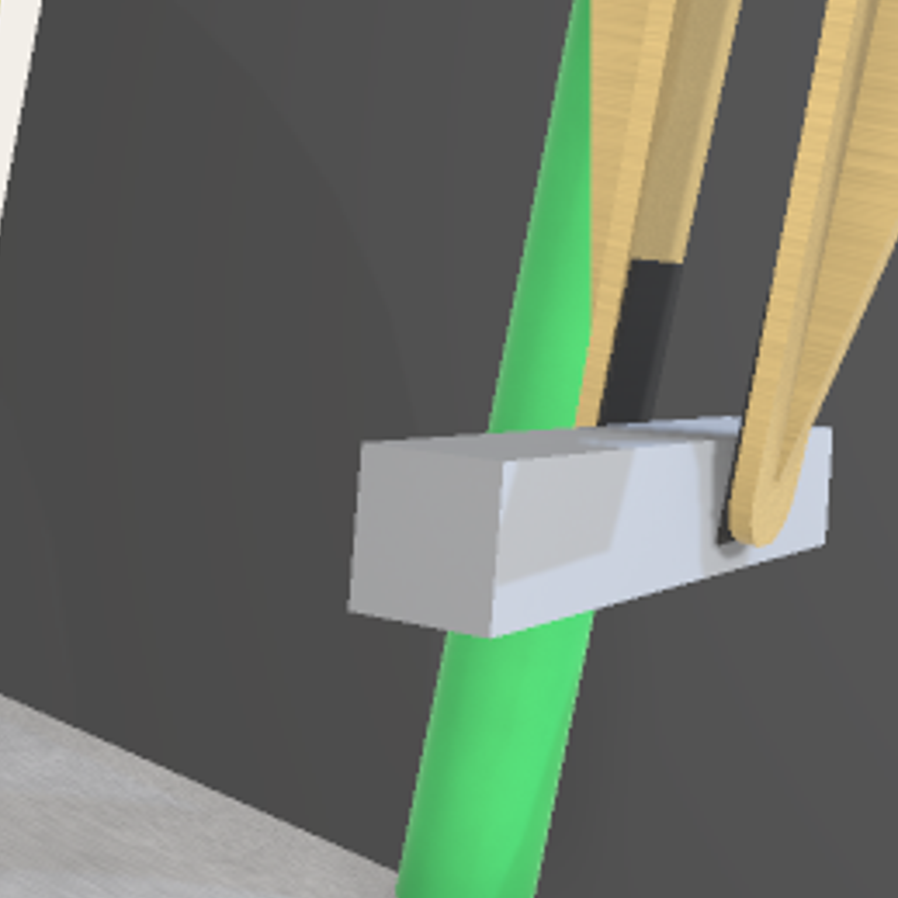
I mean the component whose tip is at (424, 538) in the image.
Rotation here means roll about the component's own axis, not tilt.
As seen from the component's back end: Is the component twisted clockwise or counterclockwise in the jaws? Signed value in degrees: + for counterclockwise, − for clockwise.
-9
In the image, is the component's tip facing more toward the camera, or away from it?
toward
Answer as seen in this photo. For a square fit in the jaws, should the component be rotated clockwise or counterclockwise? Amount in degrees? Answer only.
clockwise, 9 deg
